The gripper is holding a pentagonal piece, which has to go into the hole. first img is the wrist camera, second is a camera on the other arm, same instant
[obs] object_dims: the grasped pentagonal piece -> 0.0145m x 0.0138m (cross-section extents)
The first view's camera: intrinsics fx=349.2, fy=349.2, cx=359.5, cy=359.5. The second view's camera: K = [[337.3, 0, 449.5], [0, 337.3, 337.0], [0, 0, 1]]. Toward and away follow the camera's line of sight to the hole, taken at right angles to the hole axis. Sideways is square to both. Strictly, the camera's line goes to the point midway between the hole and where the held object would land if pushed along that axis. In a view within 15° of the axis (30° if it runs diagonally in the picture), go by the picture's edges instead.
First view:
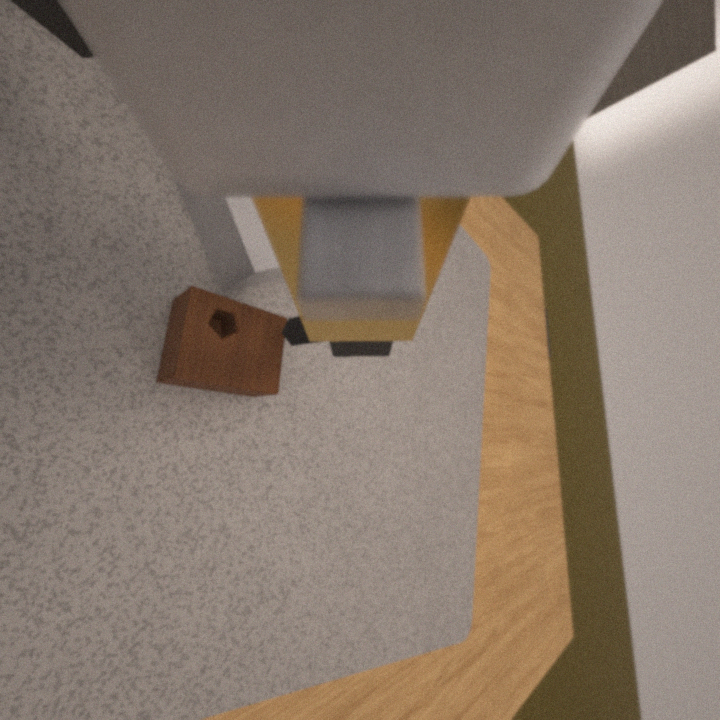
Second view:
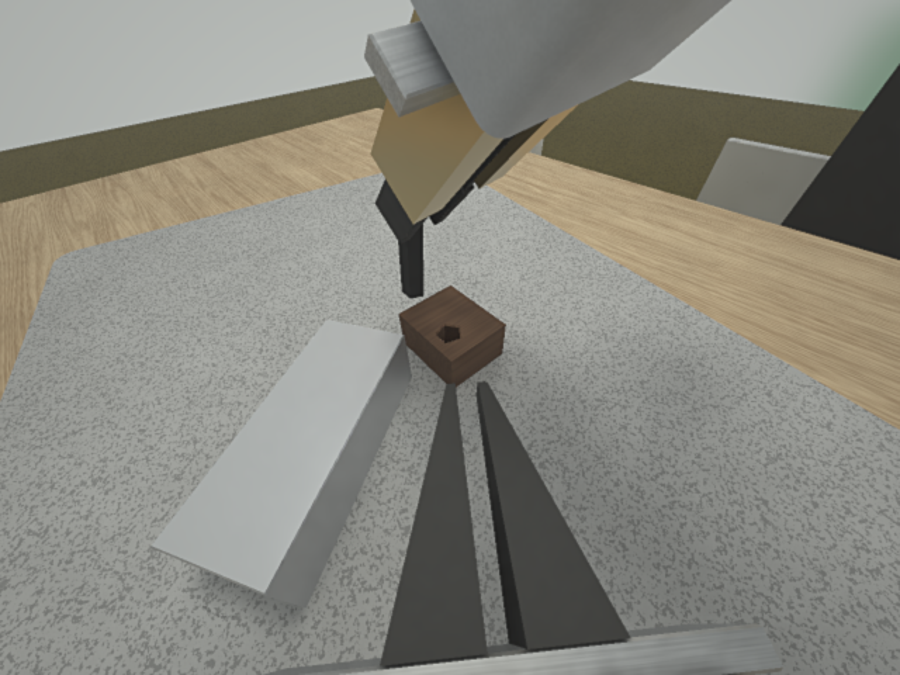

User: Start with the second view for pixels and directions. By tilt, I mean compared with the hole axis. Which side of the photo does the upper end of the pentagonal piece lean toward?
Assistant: The right.

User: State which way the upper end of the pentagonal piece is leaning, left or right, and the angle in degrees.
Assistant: Right, 4 degrees

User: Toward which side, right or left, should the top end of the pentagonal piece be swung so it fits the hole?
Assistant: left

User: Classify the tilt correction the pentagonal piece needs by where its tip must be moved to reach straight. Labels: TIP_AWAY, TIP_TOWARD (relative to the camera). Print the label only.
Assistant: TIP_AWAY

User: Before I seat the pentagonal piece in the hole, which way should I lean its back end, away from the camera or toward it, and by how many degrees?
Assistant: Toward the camera, by 2 degrees.

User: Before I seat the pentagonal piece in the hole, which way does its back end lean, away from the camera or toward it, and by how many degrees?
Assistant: Away from the camera, by 2 degrees.

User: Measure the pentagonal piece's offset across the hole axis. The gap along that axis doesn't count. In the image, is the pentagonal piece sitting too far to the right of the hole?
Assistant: No

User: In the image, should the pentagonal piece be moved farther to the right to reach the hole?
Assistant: Yes

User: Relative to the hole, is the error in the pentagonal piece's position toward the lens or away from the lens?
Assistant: Away from the lens
